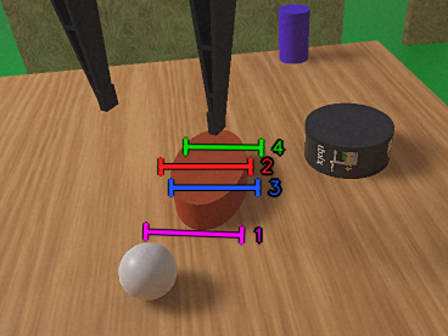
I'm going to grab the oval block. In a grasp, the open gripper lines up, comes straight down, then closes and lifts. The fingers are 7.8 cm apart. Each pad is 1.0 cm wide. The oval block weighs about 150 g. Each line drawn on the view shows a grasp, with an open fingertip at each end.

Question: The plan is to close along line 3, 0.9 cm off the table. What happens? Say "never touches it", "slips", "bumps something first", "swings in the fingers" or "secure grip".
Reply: secure grip
